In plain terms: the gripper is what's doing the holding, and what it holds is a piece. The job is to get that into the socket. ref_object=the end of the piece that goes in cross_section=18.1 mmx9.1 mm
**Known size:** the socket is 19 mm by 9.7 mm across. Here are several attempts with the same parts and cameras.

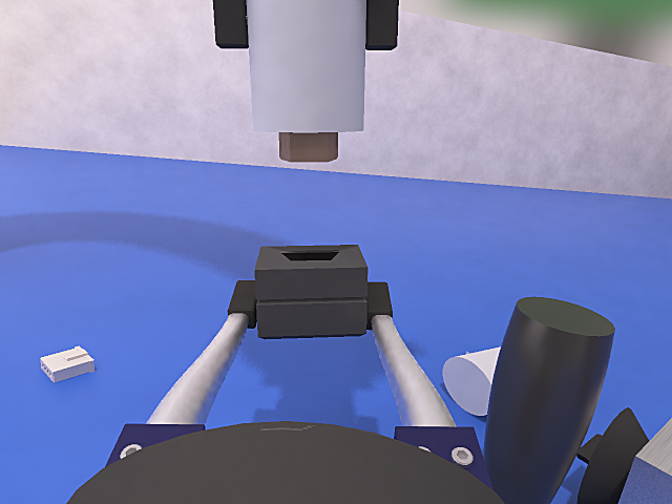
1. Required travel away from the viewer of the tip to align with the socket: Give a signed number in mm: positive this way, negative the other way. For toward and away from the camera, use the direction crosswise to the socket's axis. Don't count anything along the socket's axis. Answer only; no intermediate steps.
0.0

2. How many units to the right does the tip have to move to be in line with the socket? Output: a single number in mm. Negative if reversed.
0.0

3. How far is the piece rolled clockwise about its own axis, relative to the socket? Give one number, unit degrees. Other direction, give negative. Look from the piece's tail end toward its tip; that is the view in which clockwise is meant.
0

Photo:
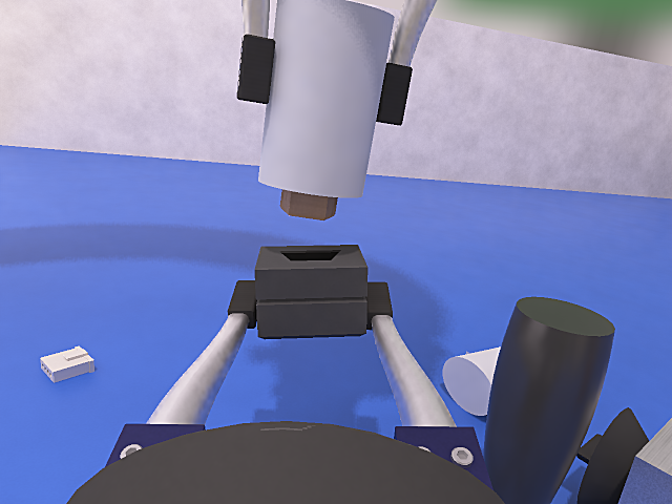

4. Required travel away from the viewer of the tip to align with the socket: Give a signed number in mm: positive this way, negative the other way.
-1.9

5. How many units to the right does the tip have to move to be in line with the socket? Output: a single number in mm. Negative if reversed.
+1.0

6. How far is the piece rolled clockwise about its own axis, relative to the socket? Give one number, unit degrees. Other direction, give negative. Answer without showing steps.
+3

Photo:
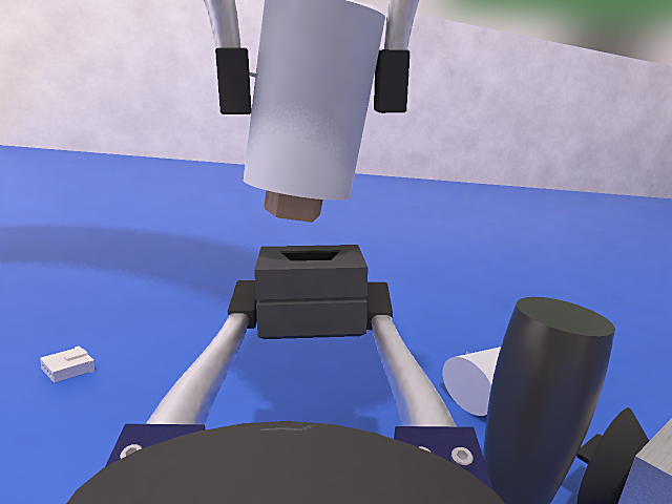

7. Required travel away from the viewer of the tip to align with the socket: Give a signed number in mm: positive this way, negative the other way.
+1.0

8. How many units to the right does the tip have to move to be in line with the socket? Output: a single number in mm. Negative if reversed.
+5.2

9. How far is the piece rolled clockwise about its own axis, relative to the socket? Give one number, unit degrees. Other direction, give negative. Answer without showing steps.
-5

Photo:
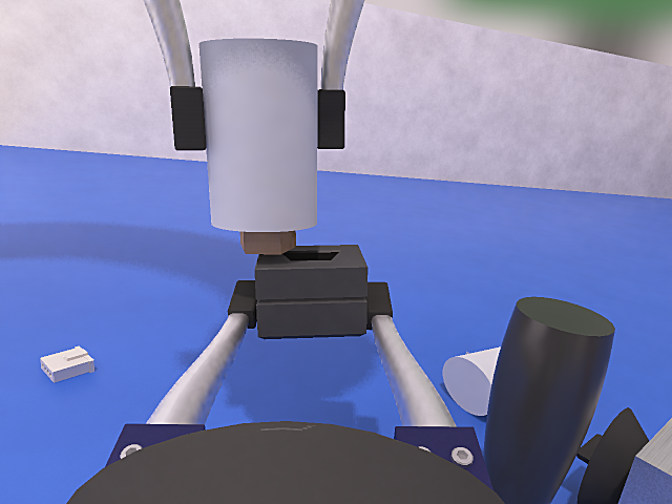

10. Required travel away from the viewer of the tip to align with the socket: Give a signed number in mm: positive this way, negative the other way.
+0.2

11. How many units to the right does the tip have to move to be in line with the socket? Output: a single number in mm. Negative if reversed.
+14.2

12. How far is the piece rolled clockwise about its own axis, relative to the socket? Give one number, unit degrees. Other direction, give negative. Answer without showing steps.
+8

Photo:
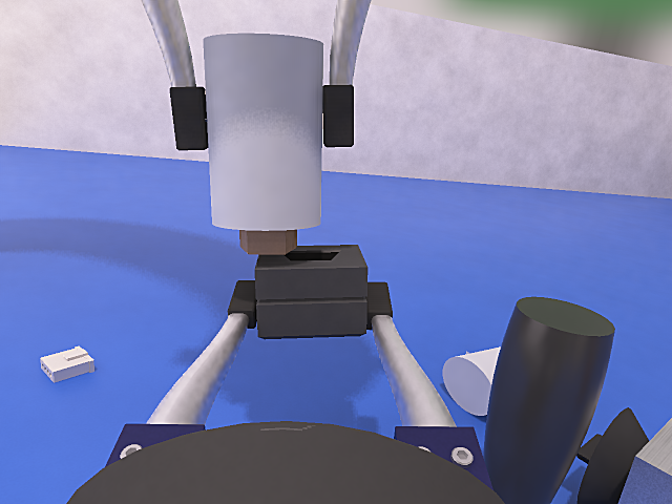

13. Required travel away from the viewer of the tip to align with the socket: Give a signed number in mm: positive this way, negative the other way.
+3.4

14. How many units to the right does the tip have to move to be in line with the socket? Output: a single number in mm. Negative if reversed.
+13.4

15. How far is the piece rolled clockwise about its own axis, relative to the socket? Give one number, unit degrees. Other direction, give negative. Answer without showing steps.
+1

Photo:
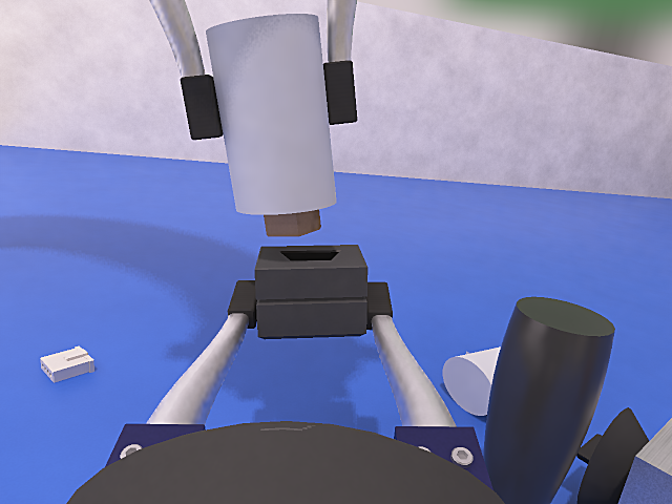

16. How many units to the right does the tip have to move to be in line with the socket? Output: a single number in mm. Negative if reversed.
+6.5

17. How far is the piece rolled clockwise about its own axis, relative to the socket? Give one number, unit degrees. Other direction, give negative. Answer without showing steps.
+27

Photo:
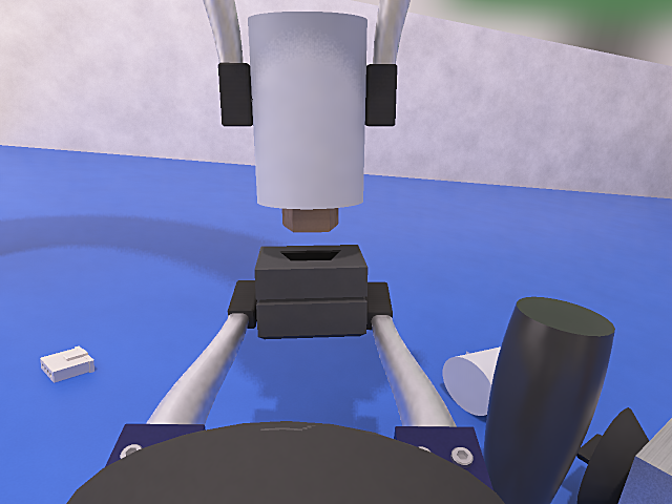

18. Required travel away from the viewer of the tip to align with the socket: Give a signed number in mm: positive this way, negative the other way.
+0.1

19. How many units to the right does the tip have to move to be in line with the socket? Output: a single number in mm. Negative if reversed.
-0.2

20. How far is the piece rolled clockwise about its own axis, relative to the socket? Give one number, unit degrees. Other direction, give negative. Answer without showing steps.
0

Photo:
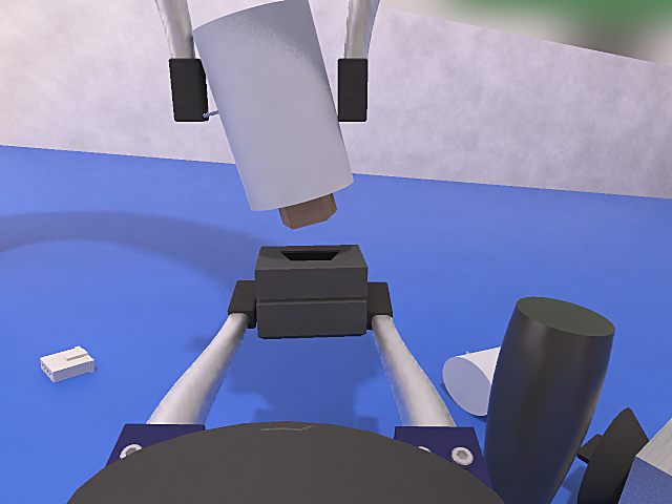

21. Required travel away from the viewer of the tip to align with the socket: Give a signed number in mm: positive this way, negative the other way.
-0.1

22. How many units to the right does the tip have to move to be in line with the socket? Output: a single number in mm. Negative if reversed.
0.0

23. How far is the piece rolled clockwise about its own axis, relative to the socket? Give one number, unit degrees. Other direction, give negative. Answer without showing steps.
+3
